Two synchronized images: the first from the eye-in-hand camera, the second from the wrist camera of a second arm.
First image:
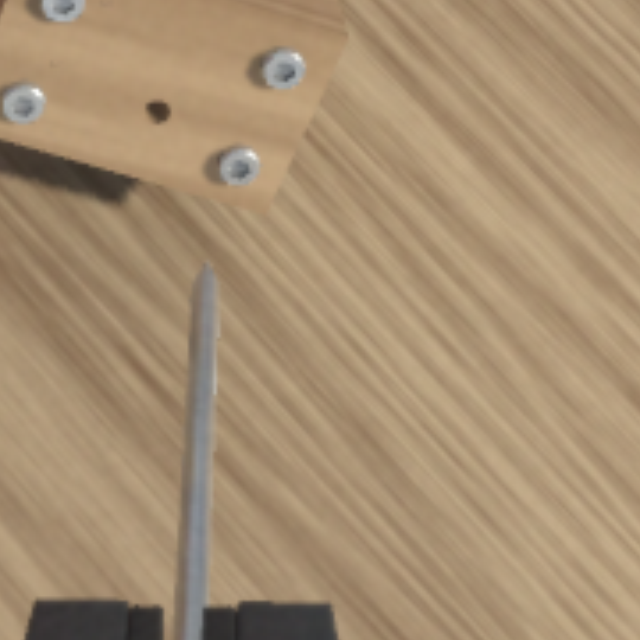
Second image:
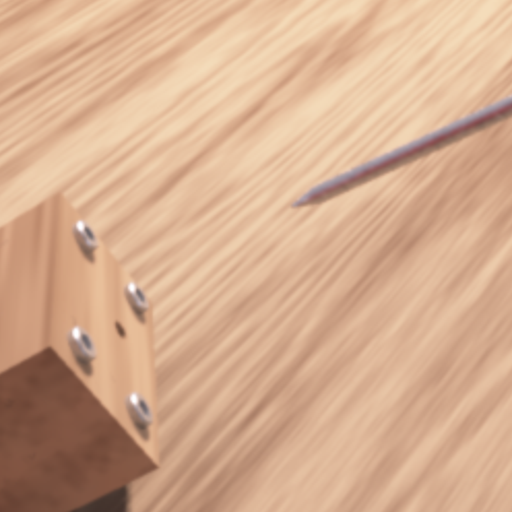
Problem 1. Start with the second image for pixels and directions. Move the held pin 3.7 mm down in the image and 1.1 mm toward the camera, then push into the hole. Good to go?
Not yet. Swing the held pin's rear end 4° up in the image and 3° away from the camera, pivoting on its tip. Then make that move, and slide it straight in.

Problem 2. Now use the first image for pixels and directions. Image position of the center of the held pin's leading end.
(206, 261)

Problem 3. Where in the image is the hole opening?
(157, 112)

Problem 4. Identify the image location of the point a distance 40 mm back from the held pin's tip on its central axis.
(191, 603)

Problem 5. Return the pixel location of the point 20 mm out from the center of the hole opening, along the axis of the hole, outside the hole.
(164, 219)

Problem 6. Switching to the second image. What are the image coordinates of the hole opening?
(120, 330)

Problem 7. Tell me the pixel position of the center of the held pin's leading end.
(291, 206)

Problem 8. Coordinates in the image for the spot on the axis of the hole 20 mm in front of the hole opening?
(245, 263)

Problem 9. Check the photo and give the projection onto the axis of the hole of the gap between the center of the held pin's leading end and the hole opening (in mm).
28.8 mm

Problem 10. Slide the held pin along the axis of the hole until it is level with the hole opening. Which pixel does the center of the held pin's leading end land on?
(110, 306)

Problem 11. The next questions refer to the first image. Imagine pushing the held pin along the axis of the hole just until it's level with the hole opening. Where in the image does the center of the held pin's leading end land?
(189, 100)
